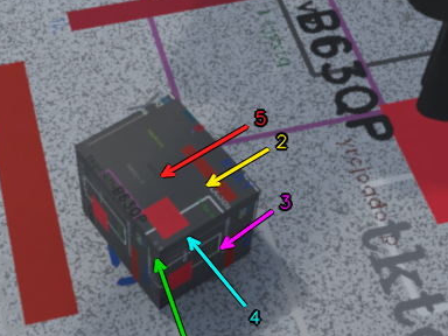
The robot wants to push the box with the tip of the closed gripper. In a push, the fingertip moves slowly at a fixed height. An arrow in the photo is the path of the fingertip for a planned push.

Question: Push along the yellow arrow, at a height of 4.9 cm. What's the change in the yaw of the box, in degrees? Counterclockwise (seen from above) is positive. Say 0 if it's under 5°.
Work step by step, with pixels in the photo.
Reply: The push goes from (267, 149) to (208, 184).
In the photo, it goes mostly left.
The center of mass is at (165, 201). Projected to the push's height, it's at (165, 177).
The push's line passes below the center of mass.
Pushing left, below the center of mass, turns it clockwise.
Answer: -20
